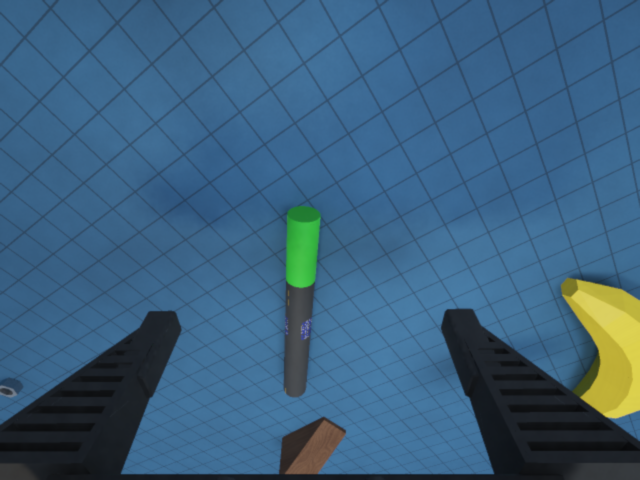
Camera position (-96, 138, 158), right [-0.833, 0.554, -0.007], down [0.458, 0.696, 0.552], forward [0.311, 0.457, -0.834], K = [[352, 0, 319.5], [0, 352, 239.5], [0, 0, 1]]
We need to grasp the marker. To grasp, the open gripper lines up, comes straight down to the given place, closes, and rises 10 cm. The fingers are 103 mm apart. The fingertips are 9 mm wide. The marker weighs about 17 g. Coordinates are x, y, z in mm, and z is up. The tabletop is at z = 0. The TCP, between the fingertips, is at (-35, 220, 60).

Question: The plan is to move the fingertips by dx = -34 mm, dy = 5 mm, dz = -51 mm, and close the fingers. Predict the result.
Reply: A finger catches its edge, and pushes it aside.

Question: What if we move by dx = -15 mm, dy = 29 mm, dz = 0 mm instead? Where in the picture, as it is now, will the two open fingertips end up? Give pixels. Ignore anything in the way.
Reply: (255, 347) and (503, 346)

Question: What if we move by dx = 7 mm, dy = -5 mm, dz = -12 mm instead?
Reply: (169, 298) and (414, 297)

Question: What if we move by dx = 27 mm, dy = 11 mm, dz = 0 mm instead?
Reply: (152, 359) and (391, 358)
